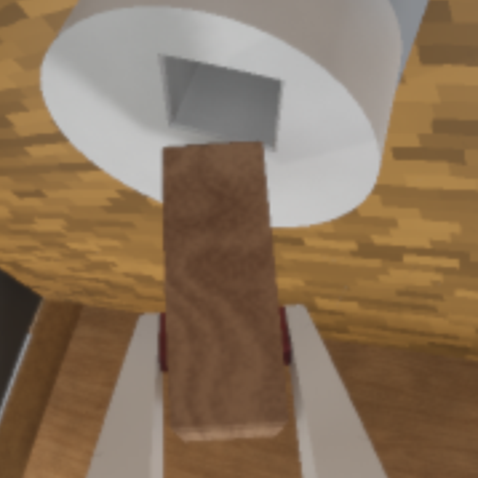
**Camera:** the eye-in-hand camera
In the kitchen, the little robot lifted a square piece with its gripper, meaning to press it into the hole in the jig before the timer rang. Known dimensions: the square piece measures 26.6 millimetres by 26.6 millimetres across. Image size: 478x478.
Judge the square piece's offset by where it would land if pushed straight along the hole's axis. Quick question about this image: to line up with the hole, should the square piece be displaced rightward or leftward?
It should be displaced leftward.

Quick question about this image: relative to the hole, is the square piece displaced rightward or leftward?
It's displaced rightward.

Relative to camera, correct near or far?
Near

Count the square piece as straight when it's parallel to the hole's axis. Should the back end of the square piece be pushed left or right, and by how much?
Left, 20.1°

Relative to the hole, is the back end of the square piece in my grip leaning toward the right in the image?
Yes
